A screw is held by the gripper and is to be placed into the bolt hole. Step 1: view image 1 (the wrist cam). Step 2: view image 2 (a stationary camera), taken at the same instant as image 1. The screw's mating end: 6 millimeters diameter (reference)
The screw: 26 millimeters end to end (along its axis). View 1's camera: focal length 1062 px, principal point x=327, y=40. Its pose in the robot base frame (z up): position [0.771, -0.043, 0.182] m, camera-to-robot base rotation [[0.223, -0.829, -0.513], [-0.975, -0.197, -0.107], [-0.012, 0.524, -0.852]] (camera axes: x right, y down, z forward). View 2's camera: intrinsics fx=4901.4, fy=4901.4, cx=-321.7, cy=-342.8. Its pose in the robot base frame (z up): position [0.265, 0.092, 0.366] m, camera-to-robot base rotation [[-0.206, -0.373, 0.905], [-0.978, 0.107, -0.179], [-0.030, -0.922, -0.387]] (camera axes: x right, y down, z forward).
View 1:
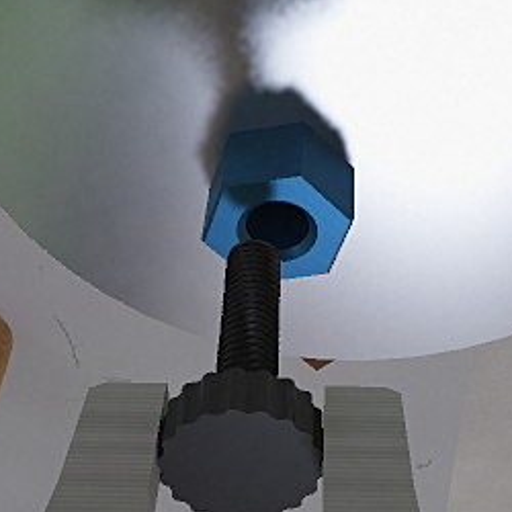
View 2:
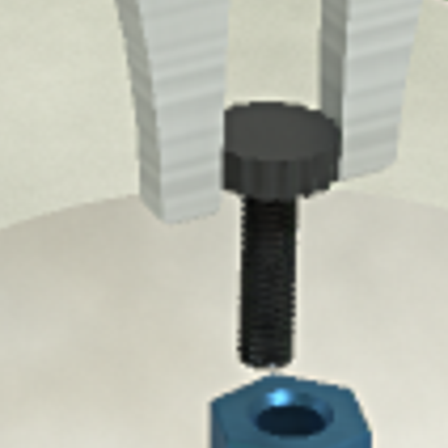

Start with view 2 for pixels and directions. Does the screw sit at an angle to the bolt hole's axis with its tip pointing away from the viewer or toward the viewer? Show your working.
If it were straight, the screw would be seen about 59° from end-on
It's seen about 61° from end-on
Its tail end leans 61 - 59 = 2° away from the viewer, so its tip points toward the viewer
Final answer: toward
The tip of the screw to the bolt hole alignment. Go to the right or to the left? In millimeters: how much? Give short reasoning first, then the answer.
Tip at x=265, y=358, bolt hole at x=290, y=414
Gap along the axis ≈ 6.4 mm
Pushed straight in, it lands at x=264, y=410
Its miss has a component of 26.1 px to the left
Scale that way ≈ 9.54 px/mm
Offset = 26.1 / 9.54 = 2.7 mm
Final answer: right, 2.7 mm
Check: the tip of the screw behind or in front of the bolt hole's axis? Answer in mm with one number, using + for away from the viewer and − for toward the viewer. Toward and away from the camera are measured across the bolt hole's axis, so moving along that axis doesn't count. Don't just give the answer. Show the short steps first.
View 2: tip at x=265, y=358, bolt hole at x=290, y=414
View 1: tip at x=254, y=258, bolt hole at x=277, y=231
Let g be the gap along the axis, d the offset away from view 2's camera, and s the offset to the right in view 2
s ≈ -2.7 mm
In view 2 it looks 5.7 mm out along the axis: 0.85 g + 0.52 d = 5.7
In view 1 it looks 3.0 mm out along the axis: 0.67 g - 0.66 d + 0.34 s = 3.0
Solving: g = 6.4 mm, d = 0.5 mm
Final answer: 0.5
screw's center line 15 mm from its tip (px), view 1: x=247, y=365
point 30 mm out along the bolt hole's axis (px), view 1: x=259, y=459
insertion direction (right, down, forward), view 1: [0.01, -0.52, 0.85]
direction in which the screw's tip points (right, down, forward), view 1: [-0.02, -0.50, 0.87]
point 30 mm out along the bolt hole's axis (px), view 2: x=295, y=163
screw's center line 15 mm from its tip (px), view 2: x=269, y=230
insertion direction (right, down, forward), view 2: [0.03, 0.92, 0.39]
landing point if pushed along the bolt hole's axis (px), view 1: x=258, y=219
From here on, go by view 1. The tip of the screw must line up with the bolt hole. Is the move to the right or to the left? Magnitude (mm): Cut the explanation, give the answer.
right, 2.2 mm
